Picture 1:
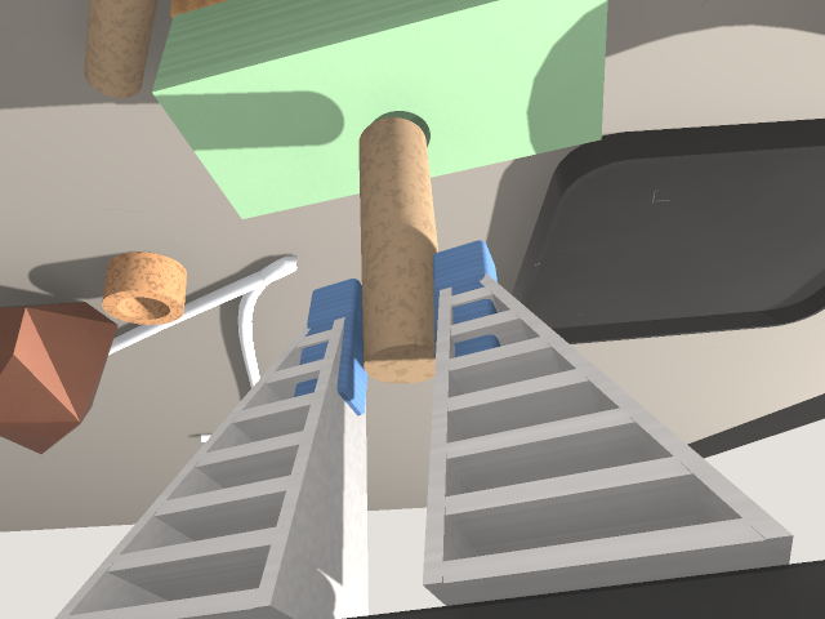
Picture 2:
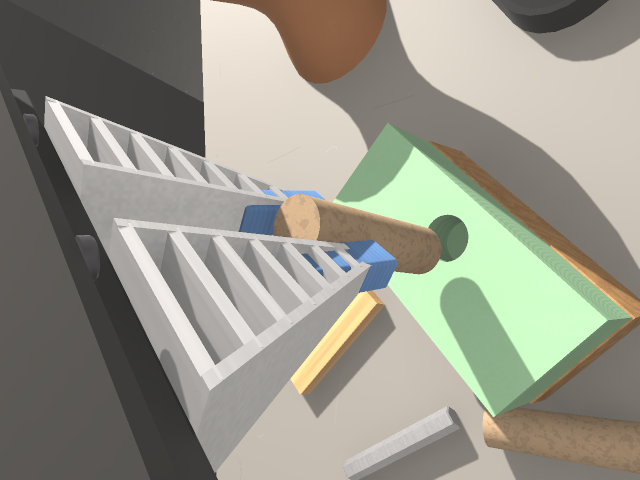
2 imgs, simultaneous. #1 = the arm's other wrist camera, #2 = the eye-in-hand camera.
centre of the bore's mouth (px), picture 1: (398, 137)

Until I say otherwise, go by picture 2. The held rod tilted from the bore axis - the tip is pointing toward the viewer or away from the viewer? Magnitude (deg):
away, 1°

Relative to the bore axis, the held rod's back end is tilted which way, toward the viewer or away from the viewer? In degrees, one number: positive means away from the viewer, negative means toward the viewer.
-1
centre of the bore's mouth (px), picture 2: (445, 238)
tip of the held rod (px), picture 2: (419, 250)
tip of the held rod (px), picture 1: (392, 144)
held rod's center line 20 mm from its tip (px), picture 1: (397, 225)

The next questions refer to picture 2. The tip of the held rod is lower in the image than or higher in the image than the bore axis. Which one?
lower

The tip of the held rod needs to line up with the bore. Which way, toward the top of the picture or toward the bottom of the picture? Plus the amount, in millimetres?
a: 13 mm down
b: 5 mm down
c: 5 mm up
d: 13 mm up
c
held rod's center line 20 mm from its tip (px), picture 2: (376, 242)

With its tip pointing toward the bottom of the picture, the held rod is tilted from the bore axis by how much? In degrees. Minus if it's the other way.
1

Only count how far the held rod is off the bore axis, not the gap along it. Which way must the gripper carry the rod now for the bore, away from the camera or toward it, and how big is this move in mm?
Toward the camera, 3 mm.

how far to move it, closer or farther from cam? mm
closer, 3 mm
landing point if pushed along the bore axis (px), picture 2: (434, 252)
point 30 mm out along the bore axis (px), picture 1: (407, 250)
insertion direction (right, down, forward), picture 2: [0.70, 0.10, 0.71]
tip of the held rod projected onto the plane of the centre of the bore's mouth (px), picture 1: (390, 117)

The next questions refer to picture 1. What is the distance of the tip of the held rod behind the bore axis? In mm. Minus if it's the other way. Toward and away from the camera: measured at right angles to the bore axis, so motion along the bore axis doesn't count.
-5

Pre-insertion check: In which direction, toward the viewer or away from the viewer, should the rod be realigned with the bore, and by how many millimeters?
Away from the viewer, 5 mm
